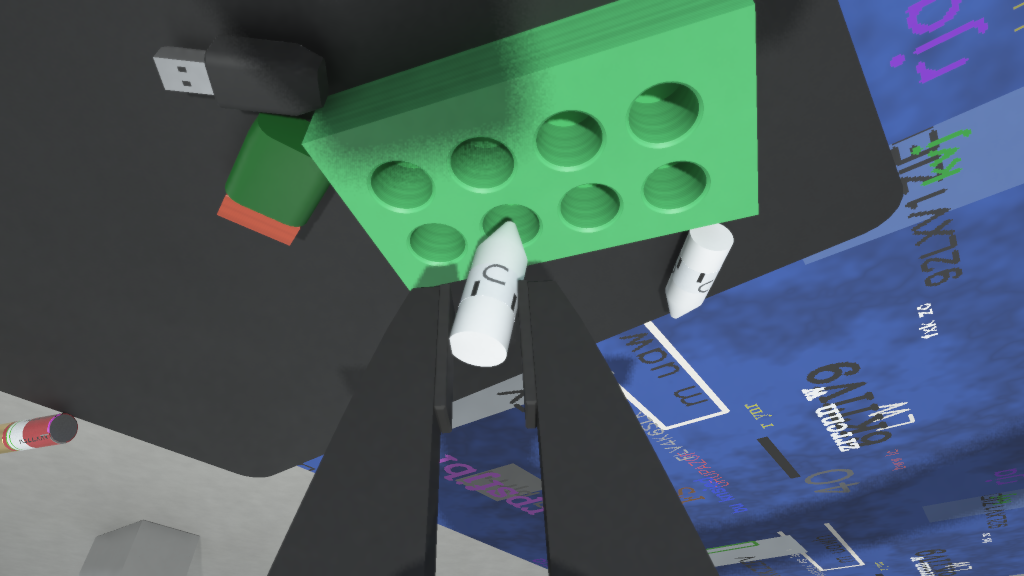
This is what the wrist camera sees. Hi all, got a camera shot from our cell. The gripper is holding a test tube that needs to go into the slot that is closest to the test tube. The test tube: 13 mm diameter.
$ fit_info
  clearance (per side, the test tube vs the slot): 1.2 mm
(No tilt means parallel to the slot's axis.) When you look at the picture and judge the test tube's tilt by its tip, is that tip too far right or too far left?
The tip is too far right.
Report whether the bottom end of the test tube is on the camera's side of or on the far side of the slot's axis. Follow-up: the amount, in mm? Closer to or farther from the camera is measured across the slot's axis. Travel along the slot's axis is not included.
camera's side, 3 mm
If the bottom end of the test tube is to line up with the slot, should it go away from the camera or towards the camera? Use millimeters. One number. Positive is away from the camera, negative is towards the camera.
3
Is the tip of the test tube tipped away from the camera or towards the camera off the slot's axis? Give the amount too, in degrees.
0 deg
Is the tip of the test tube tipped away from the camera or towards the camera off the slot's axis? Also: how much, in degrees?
0 deg
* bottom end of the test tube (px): (510, 226)
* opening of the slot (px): (511, 227)
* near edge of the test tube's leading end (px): (510, 221)
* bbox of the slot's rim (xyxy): [482, 206, 539, 247]
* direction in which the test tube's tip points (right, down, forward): [0.18, -0.75, 0.64]
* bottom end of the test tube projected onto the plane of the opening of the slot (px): (510, 218)
